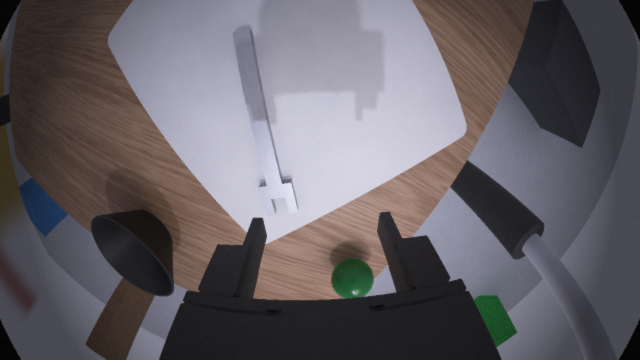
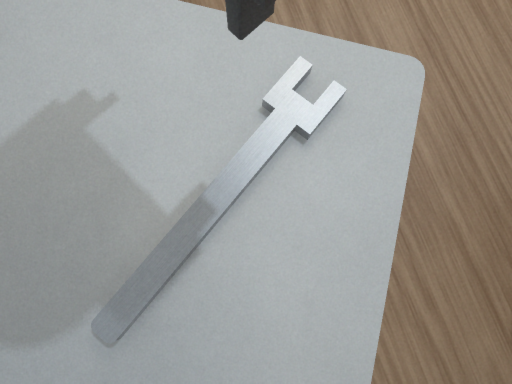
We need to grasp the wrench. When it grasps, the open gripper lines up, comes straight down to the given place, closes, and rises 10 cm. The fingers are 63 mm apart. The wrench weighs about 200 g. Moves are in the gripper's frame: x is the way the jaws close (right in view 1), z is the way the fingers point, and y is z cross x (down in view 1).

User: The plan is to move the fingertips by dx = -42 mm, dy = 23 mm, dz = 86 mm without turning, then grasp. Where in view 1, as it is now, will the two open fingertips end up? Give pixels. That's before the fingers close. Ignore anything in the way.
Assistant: (245, 188) and (308, 185)

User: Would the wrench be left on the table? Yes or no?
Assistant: No

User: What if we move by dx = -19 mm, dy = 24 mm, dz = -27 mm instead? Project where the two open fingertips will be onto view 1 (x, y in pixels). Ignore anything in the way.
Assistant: (234, 287) and (348, 288)

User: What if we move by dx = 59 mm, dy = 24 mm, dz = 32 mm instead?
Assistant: (358, 220) and (433, 214)

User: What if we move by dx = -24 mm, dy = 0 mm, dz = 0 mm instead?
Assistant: (227, 225) and (335, 224)

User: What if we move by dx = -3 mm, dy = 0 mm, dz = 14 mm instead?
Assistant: (265, 211) and (367, 207)

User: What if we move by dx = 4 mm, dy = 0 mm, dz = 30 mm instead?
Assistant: (279, 197) and (372, 193)

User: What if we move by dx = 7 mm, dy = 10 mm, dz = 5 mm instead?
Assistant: (281, 234) and (384, 228)

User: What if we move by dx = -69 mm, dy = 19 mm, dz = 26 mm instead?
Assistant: (193, 223) and (268, 224)

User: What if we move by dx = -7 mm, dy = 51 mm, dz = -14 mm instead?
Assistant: (267, 296) and (362, 293)
